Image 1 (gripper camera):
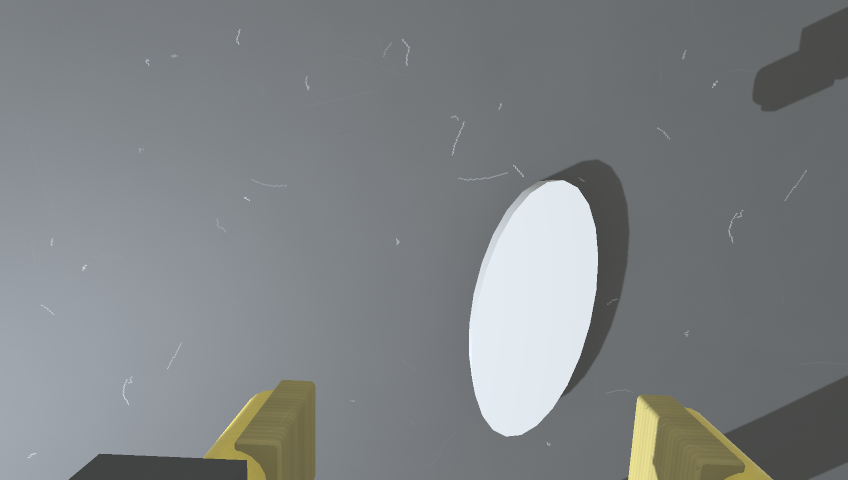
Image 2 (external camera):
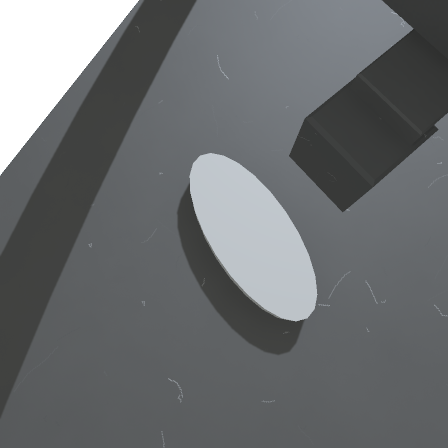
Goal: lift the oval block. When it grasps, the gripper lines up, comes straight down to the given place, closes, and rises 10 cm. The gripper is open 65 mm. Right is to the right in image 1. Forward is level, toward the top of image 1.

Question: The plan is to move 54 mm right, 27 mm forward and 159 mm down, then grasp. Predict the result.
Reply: It's held firmly, and lifts cleanly.

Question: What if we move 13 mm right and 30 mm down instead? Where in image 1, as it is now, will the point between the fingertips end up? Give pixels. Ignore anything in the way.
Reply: (511, 373)
